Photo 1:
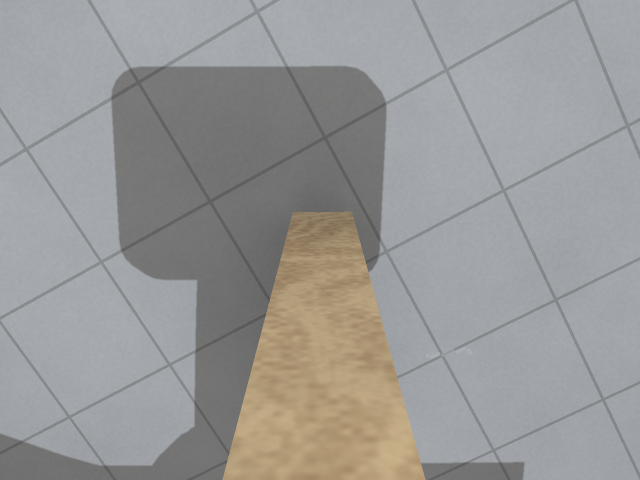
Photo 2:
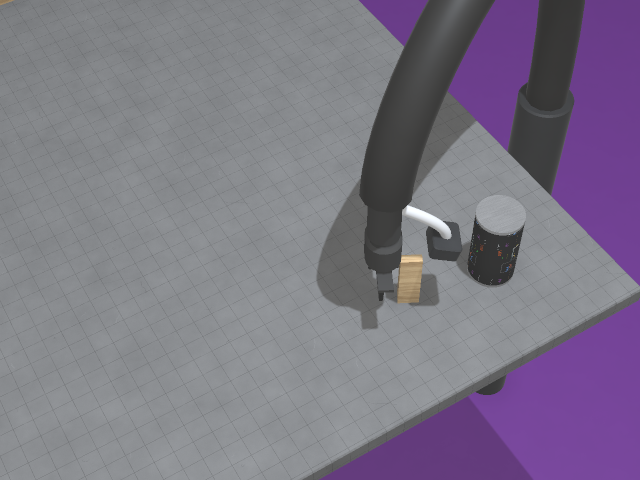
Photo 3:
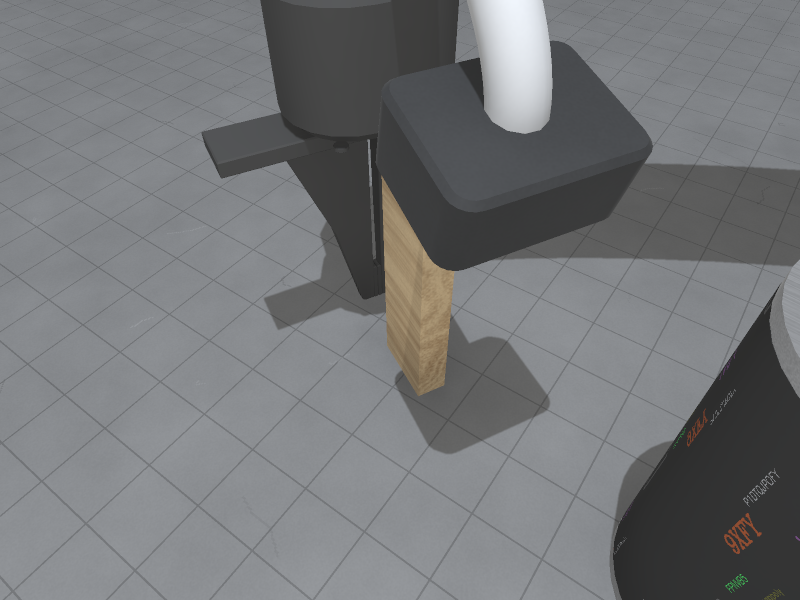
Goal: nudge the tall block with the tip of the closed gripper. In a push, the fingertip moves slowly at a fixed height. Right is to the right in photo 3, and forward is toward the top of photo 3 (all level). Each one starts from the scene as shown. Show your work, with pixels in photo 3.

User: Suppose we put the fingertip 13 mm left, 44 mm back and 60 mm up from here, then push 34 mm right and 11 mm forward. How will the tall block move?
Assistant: Center of mass: [416, 289]
Path: [325, 262] to [429, 240]
The push is 70 mm up, and the edge of the base is 7 mm past the center of mass.
Tipping takes table friction over about 0.1, and most tables have more.
Answer: It starts to tip over.

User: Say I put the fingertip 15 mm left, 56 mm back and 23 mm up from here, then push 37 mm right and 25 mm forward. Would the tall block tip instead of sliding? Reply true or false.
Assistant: Center of mass: [416, 289]
Path: [327, 361] to [427, 310]
The push is 32 mm up, and the edge of the base is 6 mm past the center of mass.
Tipping takes table friction over about 0.2, and most tables have more.
Answer: true
